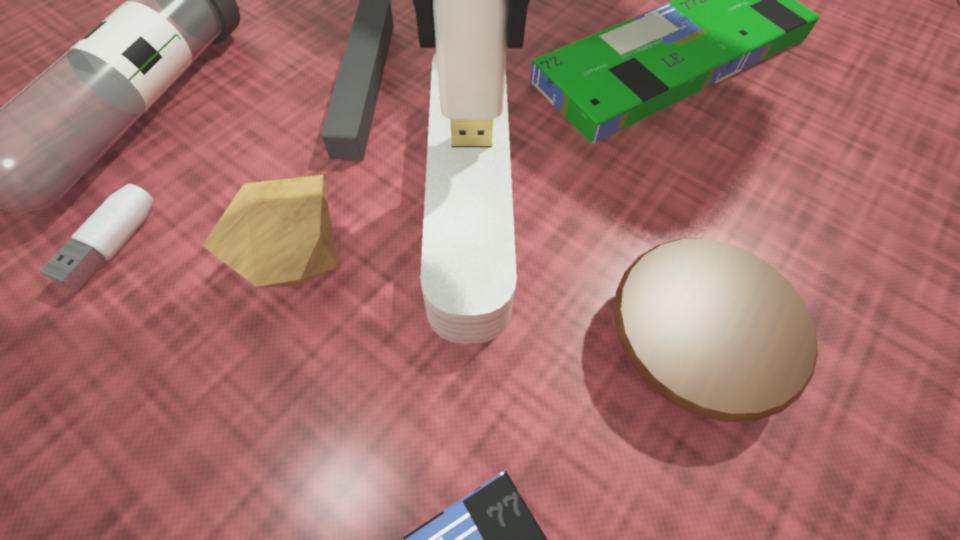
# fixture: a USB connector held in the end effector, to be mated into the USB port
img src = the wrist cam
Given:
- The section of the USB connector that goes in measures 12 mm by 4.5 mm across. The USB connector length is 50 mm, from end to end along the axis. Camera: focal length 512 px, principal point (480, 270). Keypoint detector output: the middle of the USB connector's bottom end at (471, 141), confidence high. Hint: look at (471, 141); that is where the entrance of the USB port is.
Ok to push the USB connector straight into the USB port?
Yes. It's lined up and straight, so push it straight in.

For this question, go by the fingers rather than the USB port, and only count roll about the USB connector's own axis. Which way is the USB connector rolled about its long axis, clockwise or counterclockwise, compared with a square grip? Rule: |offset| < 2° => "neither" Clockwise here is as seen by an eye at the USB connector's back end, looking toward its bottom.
neither
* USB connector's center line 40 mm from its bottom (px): (471, 17)
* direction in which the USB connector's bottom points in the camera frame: [-0.01, 0.50, 0.87]

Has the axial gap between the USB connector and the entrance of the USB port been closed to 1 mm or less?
yes
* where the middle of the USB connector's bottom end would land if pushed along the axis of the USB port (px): (471, 141)
